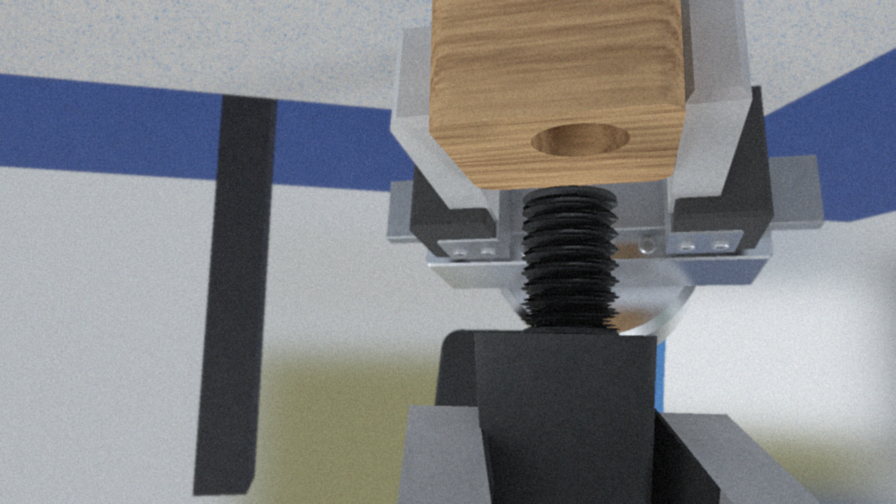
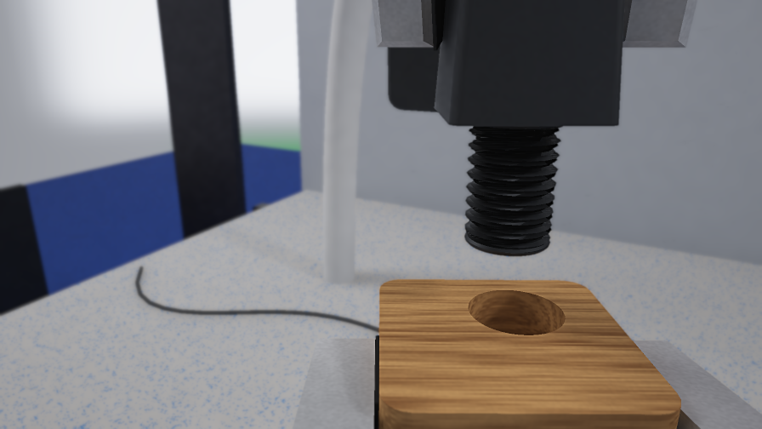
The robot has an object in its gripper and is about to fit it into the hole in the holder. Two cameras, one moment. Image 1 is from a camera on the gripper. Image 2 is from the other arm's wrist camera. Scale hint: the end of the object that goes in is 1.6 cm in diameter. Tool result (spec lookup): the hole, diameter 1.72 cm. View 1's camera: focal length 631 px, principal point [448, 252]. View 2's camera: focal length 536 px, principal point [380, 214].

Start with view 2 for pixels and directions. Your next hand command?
Move the object 2.8 mm right and 4.6 mm towards the camera. Then slide it straight in.
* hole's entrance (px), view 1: [579, 141]
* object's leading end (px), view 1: [569, 197]
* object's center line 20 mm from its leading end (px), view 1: [569, 317]
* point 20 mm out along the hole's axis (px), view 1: [581, 252]
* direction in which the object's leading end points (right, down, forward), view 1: [0.03, -0.98, 0.17]
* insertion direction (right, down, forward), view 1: [0.02, -0.99, 0.17]
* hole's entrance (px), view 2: [515, 310]
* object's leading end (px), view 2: [506, 241]
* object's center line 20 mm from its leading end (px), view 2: [514, 134]
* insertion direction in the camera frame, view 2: [-0.01, 0.95, 0.31]
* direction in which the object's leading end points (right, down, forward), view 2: [0.00, 0.95, 0.30]
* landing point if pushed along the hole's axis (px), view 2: [501, 297]
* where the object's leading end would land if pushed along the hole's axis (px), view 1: [568, 131]

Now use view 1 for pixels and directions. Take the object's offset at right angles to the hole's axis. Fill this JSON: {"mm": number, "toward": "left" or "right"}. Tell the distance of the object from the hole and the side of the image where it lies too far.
{"mm": 1.9, "toward": "left"}

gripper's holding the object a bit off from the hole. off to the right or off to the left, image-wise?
to the left
